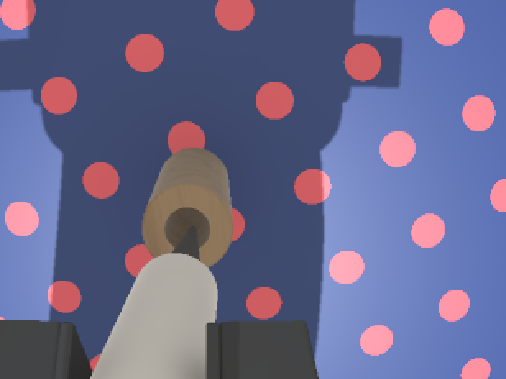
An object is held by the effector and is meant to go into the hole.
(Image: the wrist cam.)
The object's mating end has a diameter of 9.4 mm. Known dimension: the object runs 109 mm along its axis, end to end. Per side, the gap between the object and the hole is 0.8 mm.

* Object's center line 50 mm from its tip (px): (173, 303)
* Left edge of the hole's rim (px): (164, 226)

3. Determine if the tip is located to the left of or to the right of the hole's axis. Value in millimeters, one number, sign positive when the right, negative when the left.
+1

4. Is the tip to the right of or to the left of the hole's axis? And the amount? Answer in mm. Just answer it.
Right, 1 mm
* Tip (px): (193, 230)
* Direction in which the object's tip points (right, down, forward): [0.02, -0.24, 0.97]

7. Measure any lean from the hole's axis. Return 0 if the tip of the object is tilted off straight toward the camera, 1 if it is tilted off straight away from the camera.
1
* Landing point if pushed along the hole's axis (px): (193, 229)
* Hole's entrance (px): (187, 229)
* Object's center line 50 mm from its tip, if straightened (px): (184, 315)

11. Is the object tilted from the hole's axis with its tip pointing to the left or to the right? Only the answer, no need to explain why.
Right
